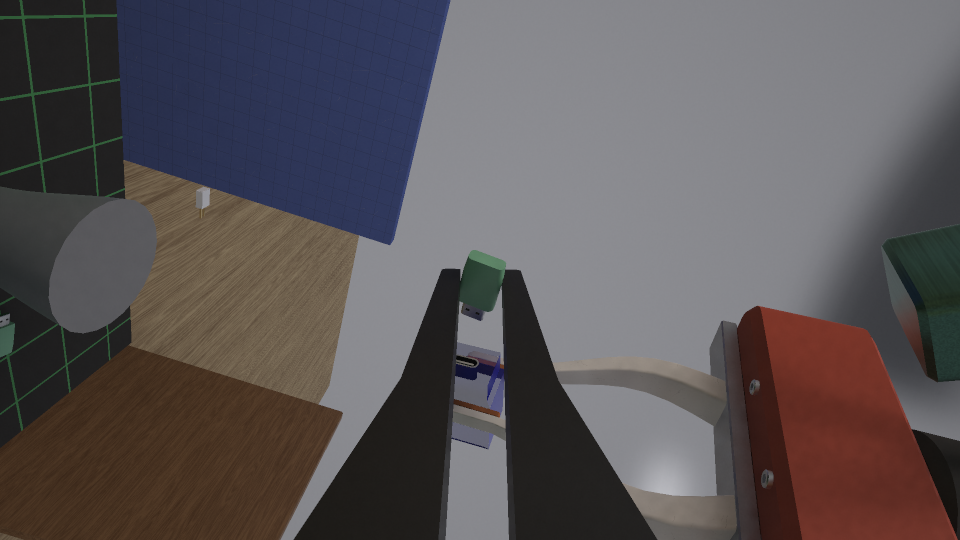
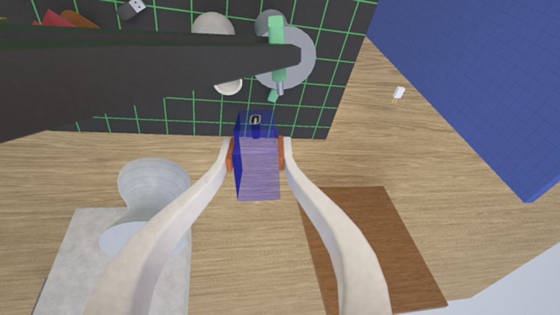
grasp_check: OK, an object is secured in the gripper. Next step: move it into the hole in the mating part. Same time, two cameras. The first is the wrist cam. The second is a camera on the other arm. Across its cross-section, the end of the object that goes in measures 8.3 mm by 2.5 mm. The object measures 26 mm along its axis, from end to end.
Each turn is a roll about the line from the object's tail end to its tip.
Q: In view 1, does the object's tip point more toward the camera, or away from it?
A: away
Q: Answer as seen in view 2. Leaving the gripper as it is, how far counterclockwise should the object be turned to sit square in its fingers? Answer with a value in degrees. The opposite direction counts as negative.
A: 17.9
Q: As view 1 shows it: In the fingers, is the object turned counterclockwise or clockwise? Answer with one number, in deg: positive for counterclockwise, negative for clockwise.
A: -17.9
